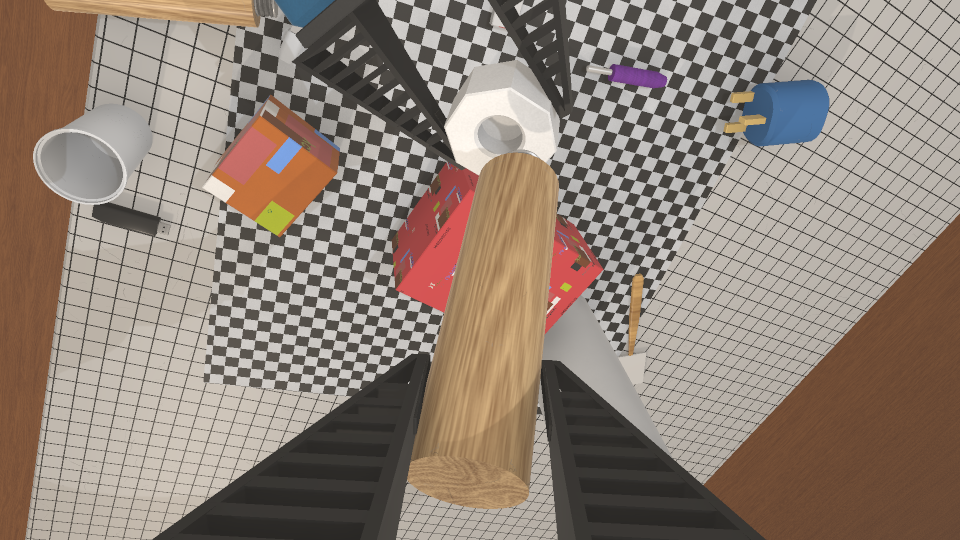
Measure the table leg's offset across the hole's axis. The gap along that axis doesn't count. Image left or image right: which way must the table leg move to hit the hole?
Image left
